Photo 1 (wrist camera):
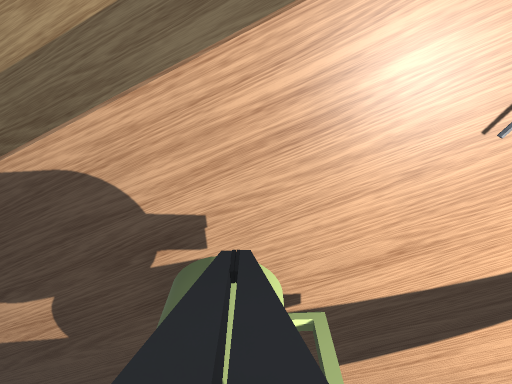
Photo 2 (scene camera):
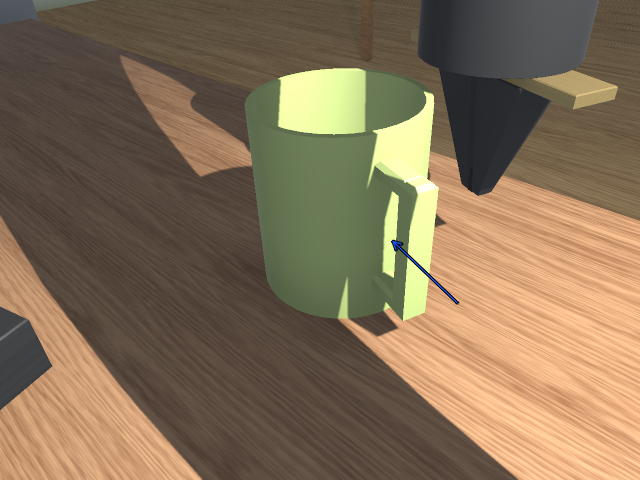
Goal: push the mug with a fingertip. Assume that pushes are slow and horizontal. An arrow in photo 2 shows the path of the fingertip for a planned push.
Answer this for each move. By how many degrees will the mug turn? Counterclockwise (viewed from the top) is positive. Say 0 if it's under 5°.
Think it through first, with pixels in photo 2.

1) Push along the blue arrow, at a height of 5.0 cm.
Center of mass: [345, 208]
Path: [457, 302] to [393, 241]
The line of the push goes through the center of mass.
That leaves almost no lever to turn it.
Answer: 0
